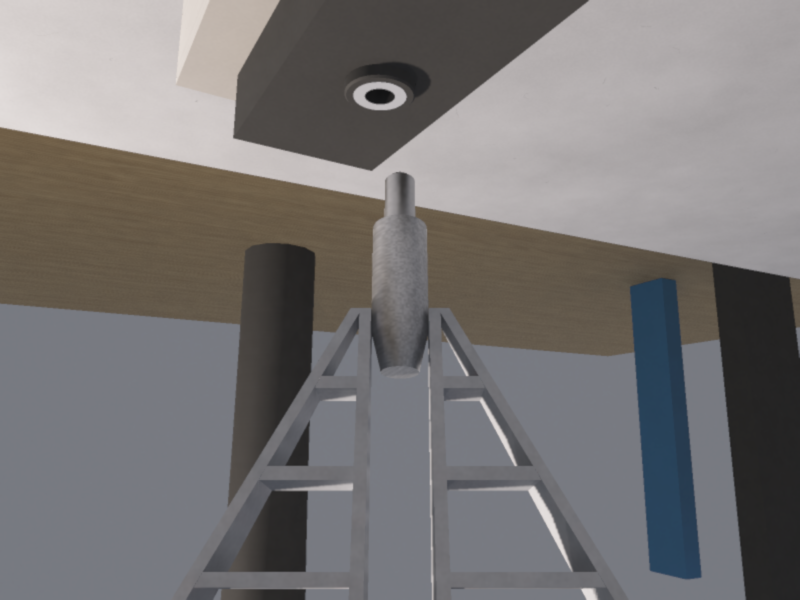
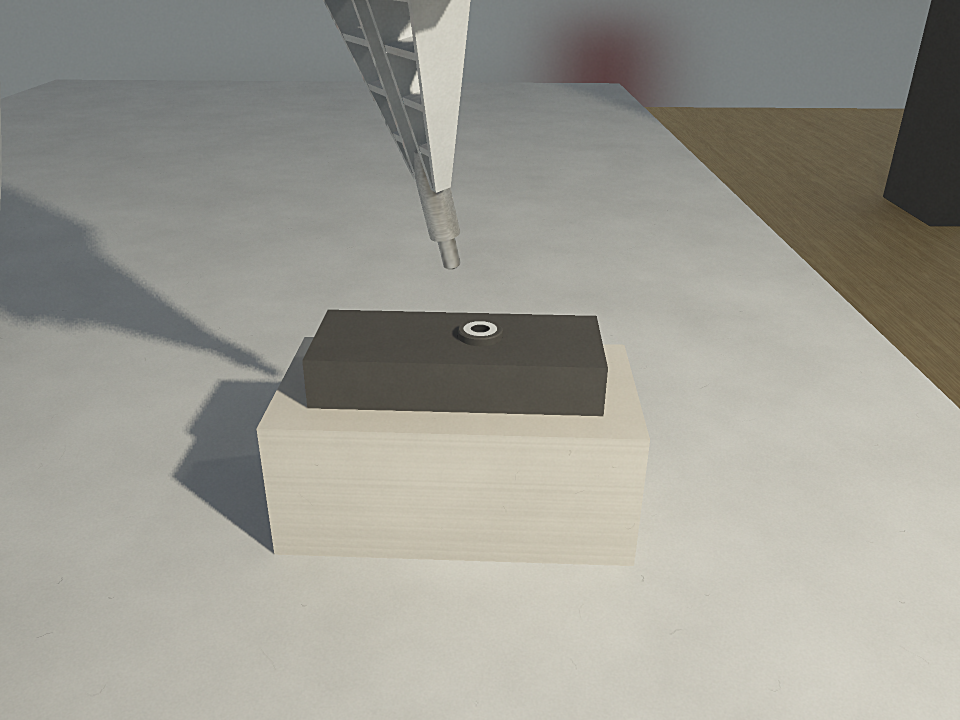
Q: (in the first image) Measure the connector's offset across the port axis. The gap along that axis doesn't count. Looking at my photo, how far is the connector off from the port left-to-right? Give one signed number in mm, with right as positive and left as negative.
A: +4.1 mm

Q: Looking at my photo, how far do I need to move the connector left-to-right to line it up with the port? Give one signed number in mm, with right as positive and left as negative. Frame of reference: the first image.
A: -4.1 mm

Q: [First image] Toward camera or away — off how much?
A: 7.7 mm toward the camera.

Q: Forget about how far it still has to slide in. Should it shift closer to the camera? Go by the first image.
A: No

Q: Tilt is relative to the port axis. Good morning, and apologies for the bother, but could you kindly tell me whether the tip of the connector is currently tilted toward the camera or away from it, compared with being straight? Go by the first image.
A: Away

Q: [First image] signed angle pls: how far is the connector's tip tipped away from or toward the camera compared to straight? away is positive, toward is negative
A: +13°

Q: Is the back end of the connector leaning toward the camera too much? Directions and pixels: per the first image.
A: Yes
